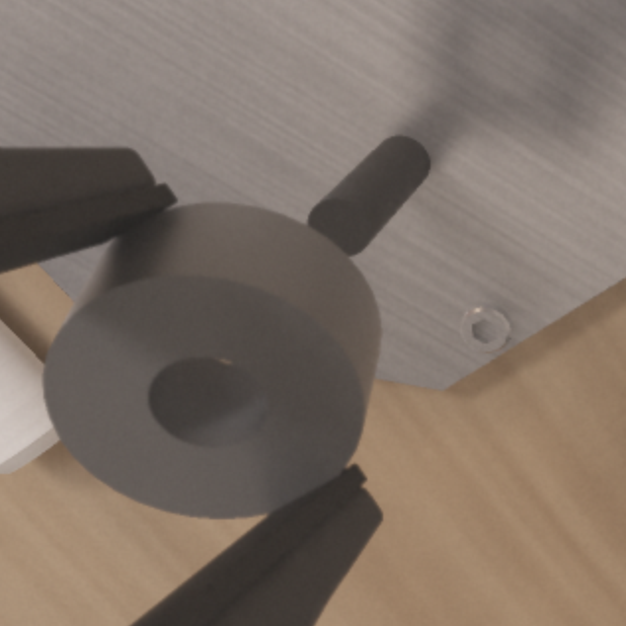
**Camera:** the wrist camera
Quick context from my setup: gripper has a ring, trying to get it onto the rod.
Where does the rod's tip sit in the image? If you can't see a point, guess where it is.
(339, 228)
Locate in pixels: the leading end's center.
(238, 322)
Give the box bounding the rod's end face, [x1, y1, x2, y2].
[307, 198, 371, 257]
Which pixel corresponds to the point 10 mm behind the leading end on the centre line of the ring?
(217, 379)
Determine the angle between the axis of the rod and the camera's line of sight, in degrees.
25.2°
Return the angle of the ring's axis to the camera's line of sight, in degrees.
32.3°
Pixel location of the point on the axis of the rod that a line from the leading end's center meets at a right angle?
(241, 330)
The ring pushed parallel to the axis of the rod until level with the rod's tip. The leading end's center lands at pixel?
(337, 221)
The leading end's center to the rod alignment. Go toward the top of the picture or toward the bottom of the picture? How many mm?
down, 0.9 mm
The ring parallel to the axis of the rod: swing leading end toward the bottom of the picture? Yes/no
yes
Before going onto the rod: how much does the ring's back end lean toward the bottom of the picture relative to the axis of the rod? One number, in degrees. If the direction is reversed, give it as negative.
9.0
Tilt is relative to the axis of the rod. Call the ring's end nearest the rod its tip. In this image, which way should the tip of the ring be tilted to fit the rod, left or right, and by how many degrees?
Right, 7.3 degrees
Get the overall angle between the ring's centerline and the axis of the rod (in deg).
11.6°
